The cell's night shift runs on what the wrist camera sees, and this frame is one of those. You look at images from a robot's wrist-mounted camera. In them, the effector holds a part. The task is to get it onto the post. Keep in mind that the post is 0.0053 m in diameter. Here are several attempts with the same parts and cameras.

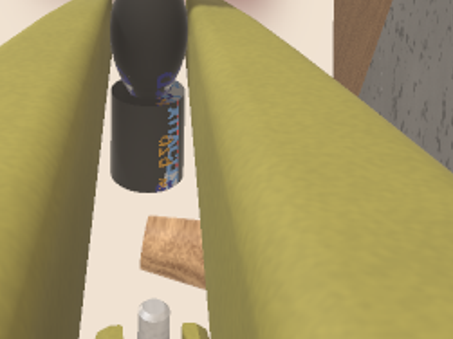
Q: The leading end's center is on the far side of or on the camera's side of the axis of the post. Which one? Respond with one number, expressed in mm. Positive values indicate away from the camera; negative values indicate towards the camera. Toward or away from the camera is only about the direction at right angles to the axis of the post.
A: 0.4
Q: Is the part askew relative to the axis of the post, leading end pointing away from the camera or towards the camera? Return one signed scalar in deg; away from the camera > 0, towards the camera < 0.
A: 0
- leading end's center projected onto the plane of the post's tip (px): (145, 304)
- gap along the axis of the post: 23.3 mm

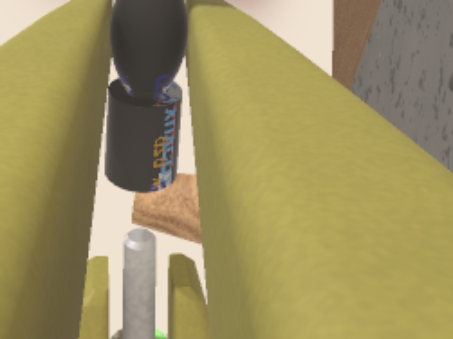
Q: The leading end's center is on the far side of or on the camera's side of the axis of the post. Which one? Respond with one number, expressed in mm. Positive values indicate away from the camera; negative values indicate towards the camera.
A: 1.5
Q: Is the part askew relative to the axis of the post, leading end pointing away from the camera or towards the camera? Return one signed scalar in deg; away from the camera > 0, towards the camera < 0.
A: 0
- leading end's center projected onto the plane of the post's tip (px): (139, 229)
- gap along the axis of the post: 10.0 mm

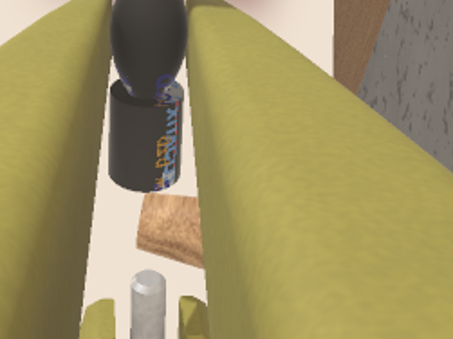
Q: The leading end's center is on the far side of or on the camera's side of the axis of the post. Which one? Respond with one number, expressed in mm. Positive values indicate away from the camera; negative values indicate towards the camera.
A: 10.1
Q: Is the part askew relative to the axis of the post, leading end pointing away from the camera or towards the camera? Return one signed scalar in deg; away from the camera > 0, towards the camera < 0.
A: 1
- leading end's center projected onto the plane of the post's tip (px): (143, 235)
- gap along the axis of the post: 11.1 mm

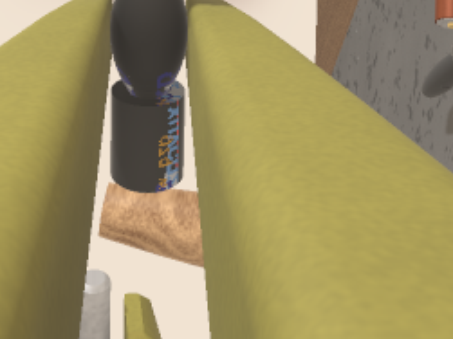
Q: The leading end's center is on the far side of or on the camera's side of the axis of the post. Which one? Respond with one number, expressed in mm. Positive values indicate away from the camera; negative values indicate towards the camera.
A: 4.6
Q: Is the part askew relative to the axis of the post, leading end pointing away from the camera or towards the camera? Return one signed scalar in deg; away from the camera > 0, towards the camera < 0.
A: -2
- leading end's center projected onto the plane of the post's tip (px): (144, 257)
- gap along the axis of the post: 15.2 mm

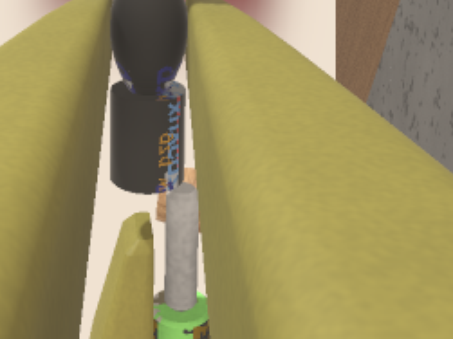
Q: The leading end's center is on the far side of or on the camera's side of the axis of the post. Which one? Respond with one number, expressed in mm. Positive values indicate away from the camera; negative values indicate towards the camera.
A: -2.5
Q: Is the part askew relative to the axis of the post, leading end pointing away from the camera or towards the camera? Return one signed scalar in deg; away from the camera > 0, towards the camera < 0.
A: -3
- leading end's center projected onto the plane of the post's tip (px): (146, 195)
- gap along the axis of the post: 2.8 mm
